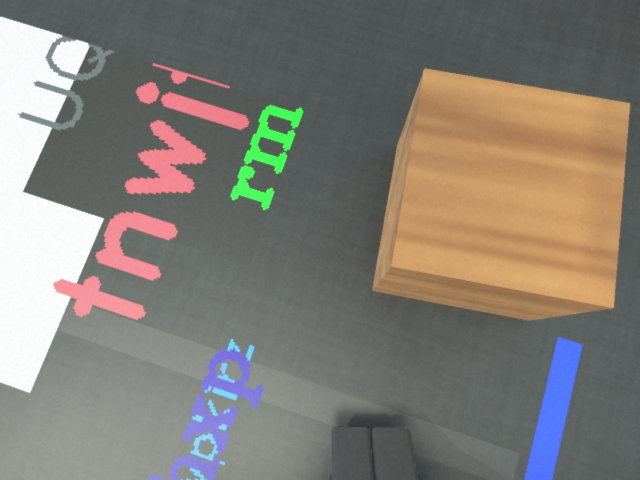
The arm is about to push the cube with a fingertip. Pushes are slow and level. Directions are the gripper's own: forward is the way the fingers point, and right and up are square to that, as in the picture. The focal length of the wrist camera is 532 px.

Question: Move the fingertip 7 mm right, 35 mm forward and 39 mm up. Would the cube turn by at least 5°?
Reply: Yes.

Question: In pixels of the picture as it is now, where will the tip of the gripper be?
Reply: (396, 214)

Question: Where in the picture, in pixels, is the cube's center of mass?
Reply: (483, 210)

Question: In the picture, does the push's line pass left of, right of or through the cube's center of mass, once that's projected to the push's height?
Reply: Left of it

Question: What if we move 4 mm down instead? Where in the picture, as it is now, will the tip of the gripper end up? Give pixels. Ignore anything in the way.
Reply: (368, 454)
